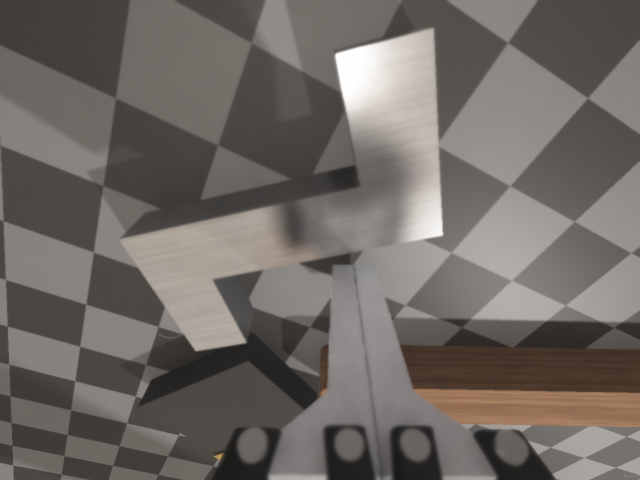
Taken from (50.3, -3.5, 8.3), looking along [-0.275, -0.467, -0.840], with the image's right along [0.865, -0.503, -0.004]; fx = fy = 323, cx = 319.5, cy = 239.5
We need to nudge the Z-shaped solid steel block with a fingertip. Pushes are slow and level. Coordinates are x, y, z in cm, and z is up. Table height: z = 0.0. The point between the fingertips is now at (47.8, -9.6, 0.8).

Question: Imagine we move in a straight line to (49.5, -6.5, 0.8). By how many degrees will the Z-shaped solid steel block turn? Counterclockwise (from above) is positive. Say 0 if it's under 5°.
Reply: 27

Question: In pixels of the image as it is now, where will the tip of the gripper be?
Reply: (355, 177)

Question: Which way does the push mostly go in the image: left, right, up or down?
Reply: up
